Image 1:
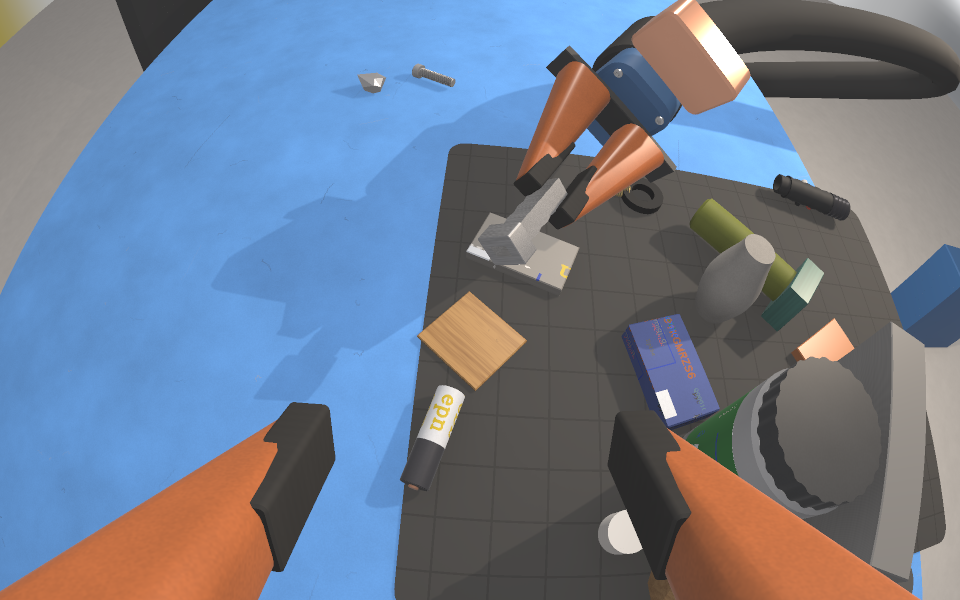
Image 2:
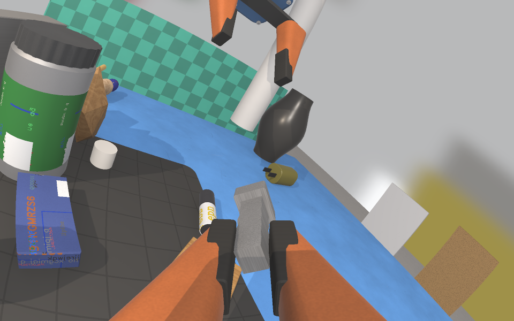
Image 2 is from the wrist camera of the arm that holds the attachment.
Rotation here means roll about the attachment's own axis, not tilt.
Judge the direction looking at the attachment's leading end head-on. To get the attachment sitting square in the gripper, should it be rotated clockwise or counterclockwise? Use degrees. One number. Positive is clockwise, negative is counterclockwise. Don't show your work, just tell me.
-19
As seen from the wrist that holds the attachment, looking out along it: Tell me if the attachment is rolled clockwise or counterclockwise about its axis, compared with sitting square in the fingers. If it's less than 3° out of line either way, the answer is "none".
Counterclockwise
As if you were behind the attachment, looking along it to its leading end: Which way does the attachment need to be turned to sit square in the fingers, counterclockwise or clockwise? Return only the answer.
Clockwise
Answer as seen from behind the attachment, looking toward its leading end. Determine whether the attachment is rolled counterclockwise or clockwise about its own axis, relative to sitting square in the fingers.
Counterclockwise
